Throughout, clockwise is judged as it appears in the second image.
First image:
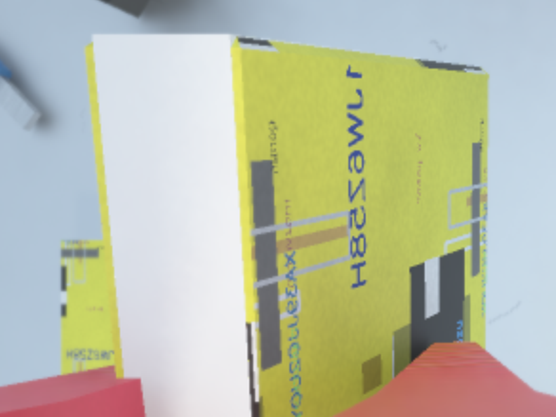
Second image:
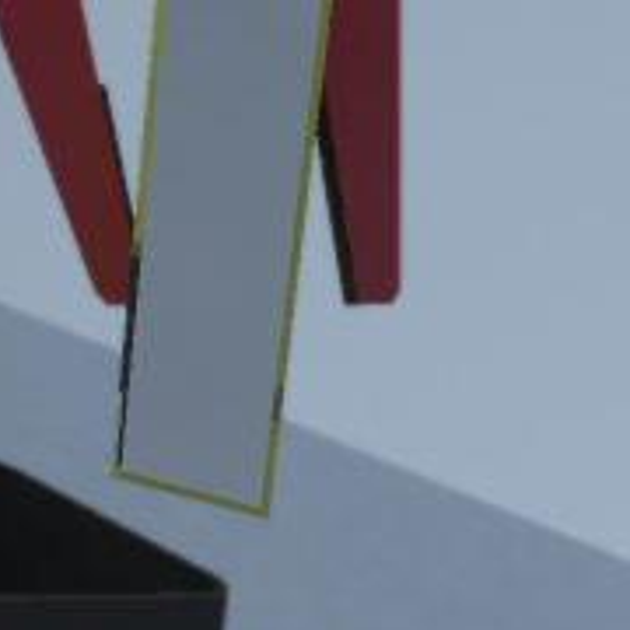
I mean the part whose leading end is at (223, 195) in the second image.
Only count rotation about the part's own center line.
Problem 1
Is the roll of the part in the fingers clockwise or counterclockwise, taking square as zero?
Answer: Clockwise
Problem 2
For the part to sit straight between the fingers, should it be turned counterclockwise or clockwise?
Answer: Counterclockwise
